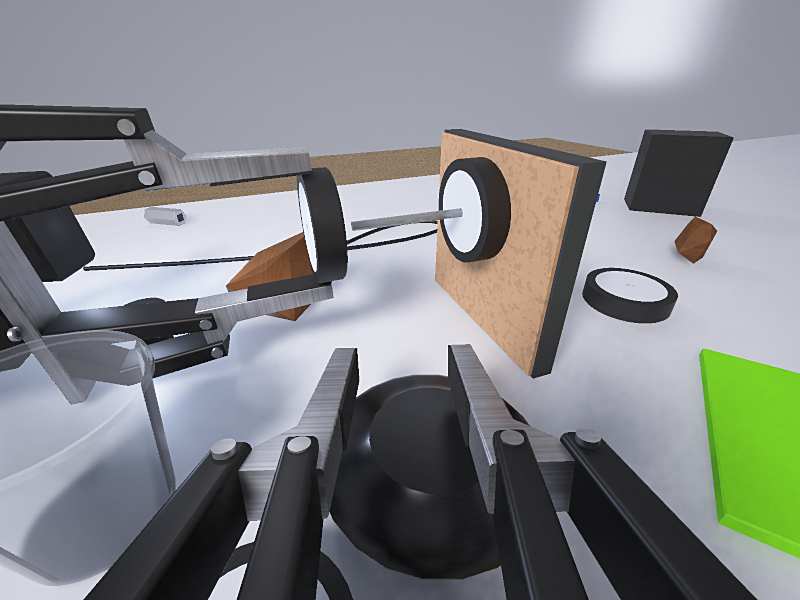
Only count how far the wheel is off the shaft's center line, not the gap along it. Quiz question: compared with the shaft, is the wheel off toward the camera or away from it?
Away from it
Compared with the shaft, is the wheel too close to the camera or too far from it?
Too far
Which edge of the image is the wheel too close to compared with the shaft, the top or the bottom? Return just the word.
top
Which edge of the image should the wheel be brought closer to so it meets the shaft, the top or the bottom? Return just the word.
bottom
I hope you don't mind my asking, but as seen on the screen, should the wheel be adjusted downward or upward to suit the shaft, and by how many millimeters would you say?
Downward, 1.5 mm
